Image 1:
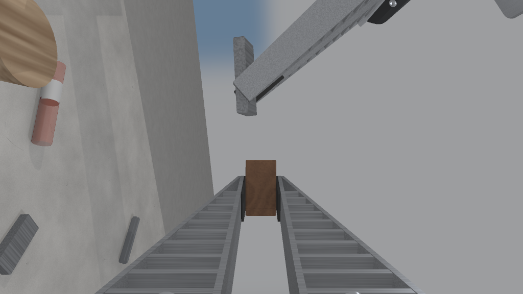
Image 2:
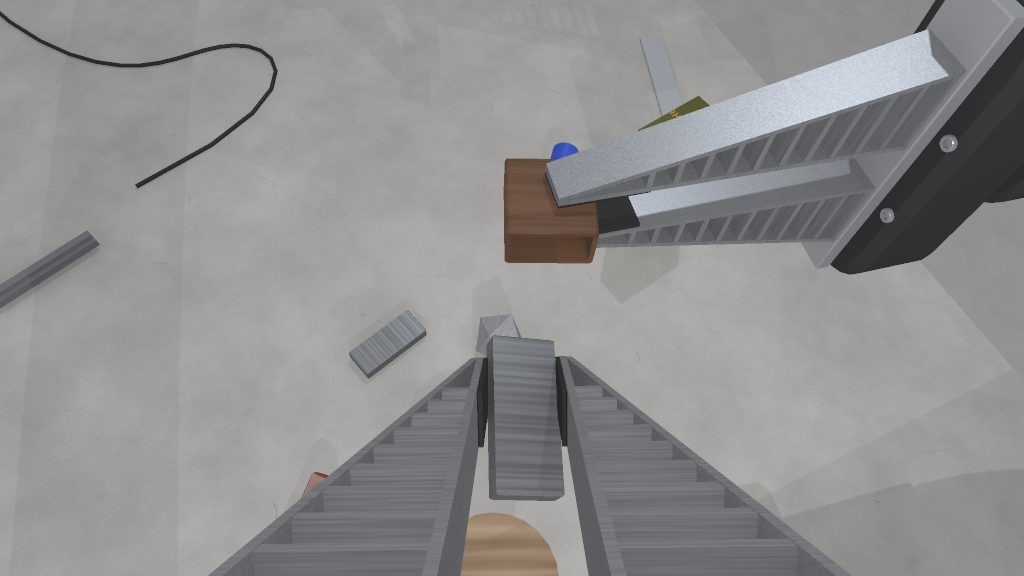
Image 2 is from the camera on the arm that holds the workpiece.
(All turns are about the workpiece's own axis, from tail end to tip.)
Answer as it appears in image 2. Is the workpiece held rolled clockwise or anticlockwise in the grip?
clockwise

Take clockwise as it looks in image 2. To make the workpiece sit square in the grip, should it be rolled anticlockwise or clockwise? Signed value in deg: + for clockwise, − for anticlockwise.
-18

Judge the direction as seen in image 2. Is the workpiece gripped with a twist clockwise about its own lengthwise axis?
yes
